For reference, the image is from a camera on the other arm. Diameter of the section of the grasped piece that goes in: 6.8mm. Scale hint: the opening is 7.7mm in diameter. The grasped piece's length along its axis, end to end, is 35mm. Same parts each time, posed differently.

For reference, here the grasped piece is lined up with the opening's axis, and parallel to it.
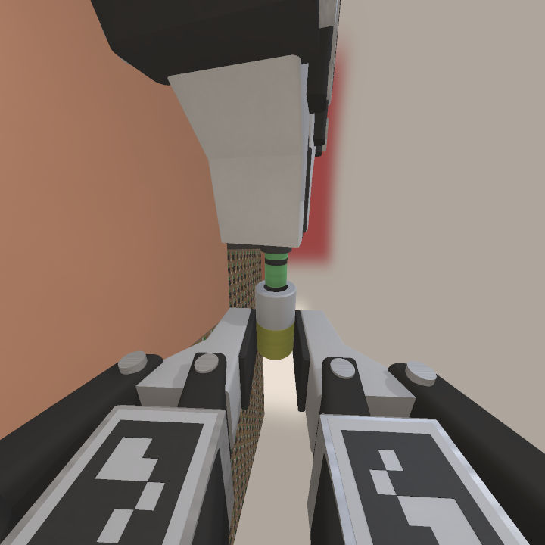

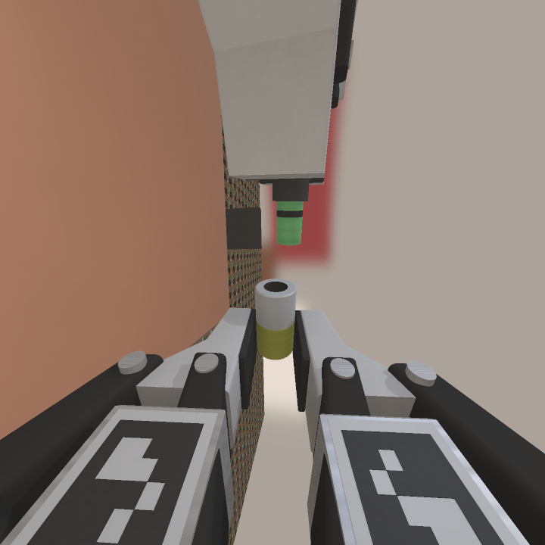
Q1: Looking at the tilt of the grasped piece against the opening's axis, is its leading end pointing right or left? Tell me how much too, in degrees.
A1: 0°
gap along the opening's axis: 14.6 mm

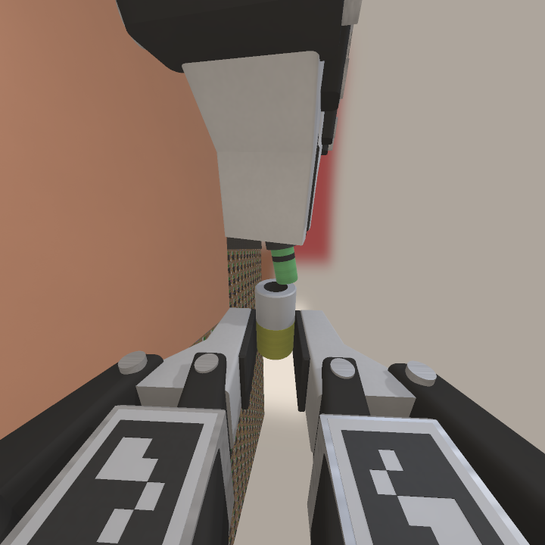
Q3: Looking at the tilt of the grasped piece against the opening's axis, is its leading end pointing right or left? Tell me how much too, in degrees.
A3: 10° right
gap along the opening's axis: 2.4 mm

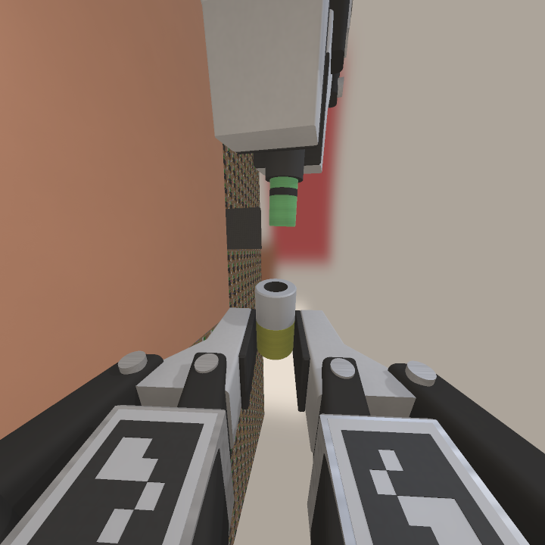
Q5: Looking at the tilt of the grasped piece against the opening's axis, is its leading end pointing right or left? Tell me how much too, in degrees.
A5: 1° left
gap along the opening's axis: 19.3 mm

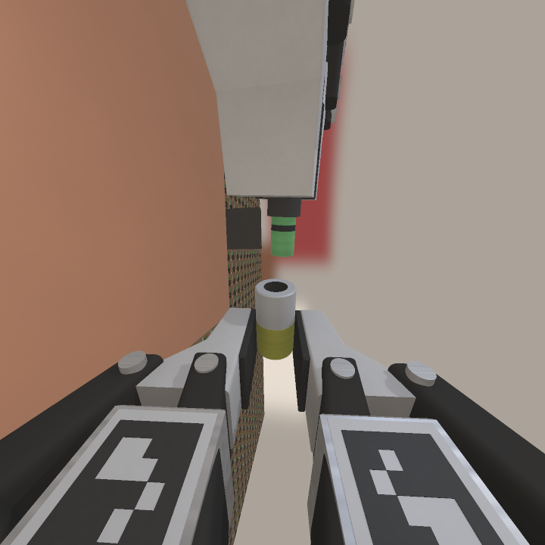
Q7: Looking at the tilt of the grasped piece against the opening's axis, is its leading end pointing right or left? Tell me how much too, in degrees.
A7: 1° left
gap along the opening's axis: 10.7 mm

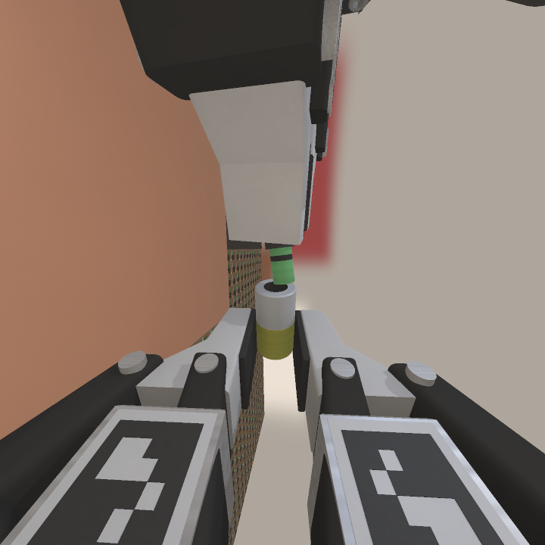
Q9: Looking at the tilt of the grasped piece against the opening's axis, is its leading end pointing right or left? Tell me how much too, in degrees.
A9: 8° right
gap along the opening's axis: 1.6 mm

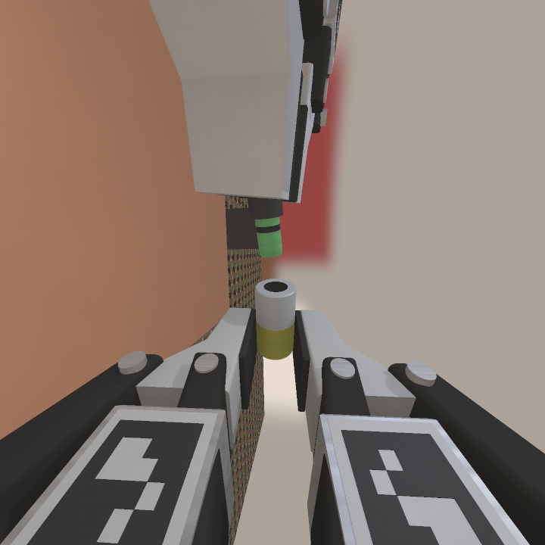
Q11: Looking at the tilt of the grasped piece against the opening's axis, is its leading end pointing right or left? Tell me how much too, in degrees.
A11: 7° right
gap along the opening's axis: 10.7 mm
